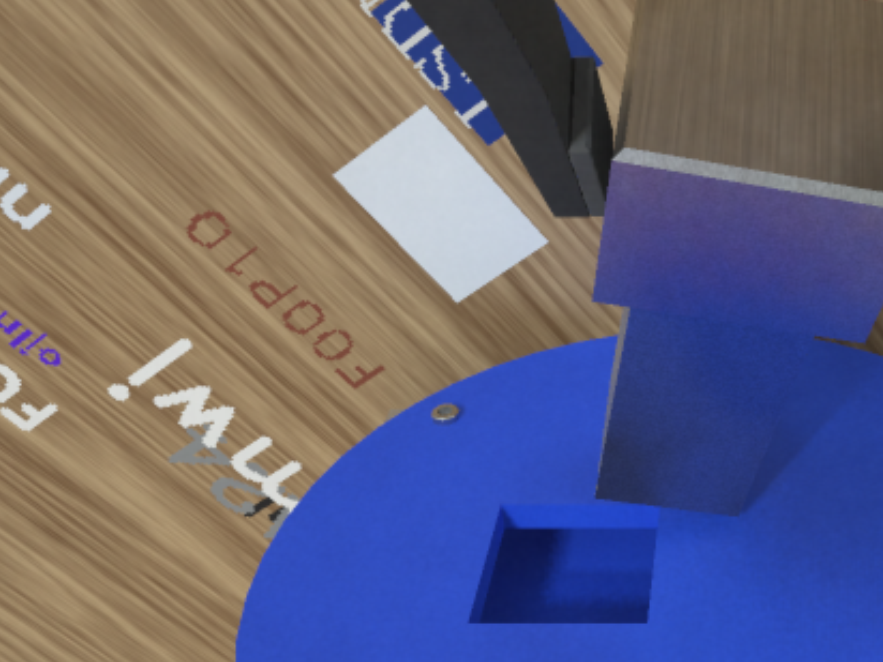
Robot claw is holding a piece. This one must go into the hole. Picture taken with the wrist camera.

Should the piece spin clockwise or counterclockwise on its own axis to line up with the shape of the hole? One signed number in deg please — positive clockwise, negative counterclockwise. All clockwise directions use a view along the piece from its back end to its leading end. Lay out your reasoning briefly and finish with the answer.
Across its leading end, its midline runs from (606, 438) to (737, 456)
Matched to the hole, that would run from (606, 438) to (737, 456)
So it's rolled about 0°
Answer: 0
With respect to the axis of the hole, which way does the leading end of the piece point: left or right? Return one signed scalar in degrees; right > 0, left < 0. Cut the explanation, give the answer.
-8
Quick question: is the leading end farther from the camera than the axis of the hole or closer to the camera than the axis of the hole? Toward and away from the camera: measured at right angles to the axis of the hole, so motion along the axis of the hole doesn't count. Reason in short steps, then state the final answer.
Leading end at (672, 447), hole at (569, 560)
Gap along the axis ≈ 7.4 mm
Pushed straight in, it lands at (674, 482)
Its miss has a component of 66.6 px farther from the camera
Scale that way ≈ 4.22 px/mm
Offset = 66.6 / 4.22 = 15.8 mm
Answer: Farther
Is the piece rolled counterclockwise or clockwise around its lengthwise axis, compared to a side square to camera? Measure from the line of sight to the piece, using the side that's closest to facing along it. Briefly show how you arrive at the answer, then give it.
Across its leading end, its midline runs from (606, 438) to (737, 456)
Square to the camera, that would run from (608, 429) to (736, 465)
So it's rolled about 9° counterclockwise
Answer: Counterclockwise
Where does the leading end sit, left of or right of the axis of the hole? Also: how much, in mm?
Right, 17.3 mm
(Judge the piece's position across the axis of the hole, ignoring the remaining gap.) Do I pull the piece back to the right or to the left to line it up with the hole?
left
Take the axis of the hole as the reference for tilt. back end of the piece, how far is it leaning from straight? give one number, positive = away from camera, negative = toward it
-23°
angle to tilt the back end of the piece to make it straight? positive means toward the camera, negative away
-23°
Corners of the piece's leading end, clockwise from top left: (613, 382), (740, 401), (734, 514), (598, 497)
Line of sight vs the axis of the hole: 47 degrees
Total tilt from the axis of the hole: 24 degrees
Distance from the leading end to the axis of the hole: 23.4 mm
